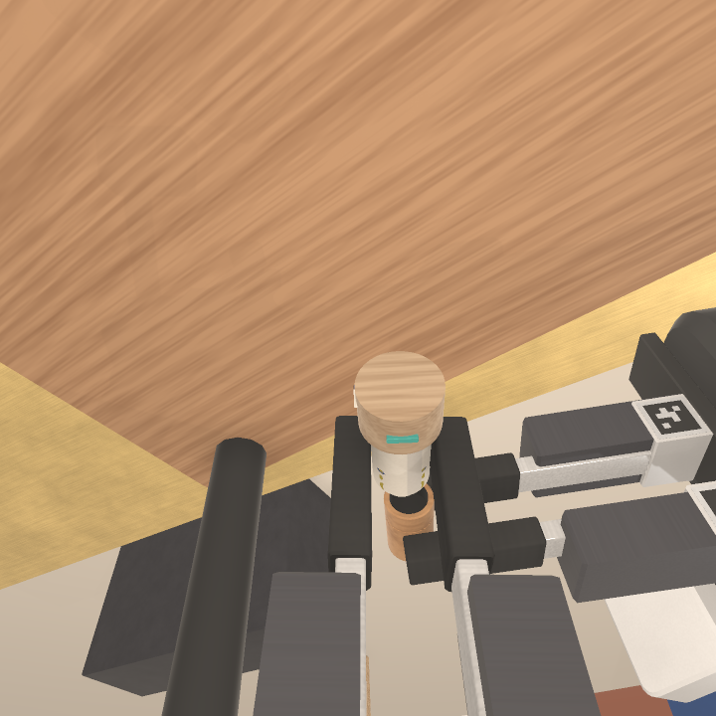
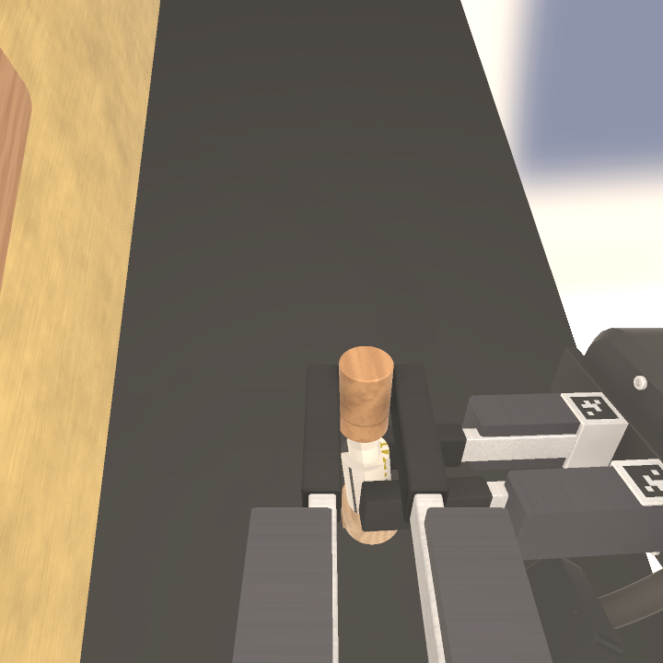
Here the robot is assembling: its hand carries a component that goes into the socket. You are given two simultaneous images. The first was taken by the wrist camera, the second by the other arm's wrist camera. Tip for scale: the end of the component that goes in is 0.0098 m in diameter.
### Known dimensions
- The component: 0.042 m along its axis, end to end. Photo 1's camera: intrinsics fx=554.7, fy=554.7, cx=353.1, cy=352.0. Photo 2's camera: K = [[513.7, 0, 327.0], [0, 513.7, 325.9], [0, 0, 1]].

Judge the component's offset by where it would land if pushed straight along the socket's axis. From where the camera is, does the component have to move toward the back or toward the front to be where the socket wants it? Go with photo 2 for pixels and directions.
front

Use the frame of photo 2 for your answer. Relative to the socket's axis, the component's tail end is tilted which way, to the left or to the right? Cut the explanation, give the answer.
right

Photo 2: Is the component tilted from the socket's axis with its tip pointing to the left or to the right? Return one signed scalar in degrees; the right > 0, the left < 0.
-6
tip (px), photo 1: (401, 481)
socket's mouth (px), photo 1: (408, 496)
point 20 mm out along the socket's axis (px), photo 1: (406, 452)
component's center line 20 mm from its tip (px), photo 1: (400, 440)
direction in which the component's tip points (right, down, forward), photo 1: [0.07, 0.68, 0.73]
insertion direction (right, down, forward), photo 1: [0.09, 0.75, 0.65]
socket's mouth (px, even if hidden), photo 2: (363, 424)
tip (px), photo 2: (363, 438)
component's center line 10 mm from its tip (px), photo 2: (365, 459)
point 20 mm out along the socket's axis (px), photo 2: (360, 467)
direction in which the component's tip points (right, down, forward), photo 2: [-0.11, -0.80, -0.60]
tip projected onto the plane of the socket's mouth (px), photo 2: (364, 419)
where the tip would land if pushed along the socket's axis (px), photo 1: (402, 499)
